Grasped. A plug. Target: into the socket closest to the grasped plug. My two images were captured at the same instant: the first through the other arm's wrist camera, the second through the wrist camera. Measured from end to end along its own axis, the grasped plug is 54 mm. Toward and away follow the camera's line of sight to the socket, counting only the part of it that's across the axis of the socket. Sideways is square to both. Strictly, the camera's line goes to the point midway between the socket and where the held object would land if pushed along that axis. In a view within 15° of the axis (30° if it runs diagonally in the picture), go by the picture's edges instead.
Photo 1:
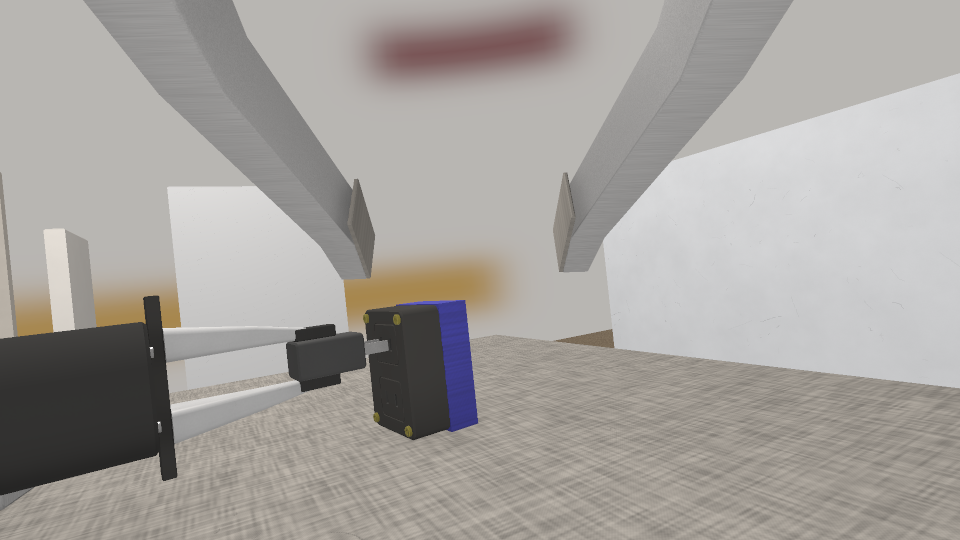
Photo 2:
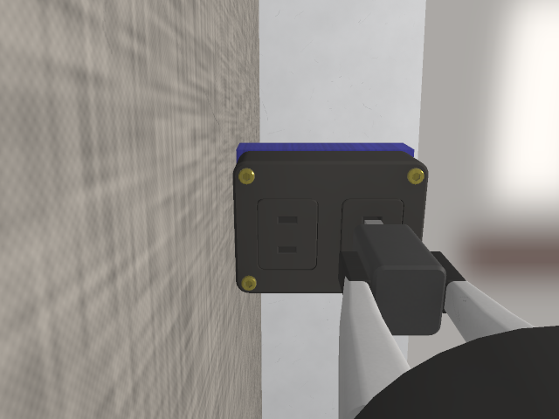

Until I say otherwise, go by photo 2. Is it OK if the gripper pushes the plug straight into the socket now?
Yes. It's lined up and straight, so slide it straight in.
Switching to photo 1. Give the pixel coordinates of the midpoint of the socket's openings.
(385, 344)
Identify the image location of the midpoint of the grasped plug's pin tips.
(383, 344)
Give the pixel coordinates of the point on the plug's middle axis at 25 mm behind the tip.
(343, 351)
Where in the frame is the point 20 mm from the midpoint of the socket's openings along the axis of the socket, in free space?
(354, 349)
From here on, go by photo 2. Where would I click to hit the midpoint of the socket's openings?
(371, 235)
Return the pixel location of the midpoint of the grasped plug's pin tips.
(371, 236)
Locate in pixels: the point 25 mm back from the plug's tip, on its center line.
(385, 262)
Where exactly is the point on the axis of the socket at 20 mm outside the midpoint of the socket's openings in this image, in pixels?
(381, 254)
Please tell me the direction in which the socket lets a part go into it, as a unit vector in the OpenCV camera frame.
[0.00, -0.29, 0.96]
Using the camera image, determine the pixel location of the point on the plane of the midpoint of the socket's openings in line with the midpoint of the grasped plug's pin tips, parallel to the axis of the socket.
(370, 235)
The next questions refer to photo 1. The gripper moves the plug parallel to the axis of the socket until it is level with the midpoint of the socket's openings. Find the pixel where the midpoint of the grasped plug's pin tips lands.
(385, 344)
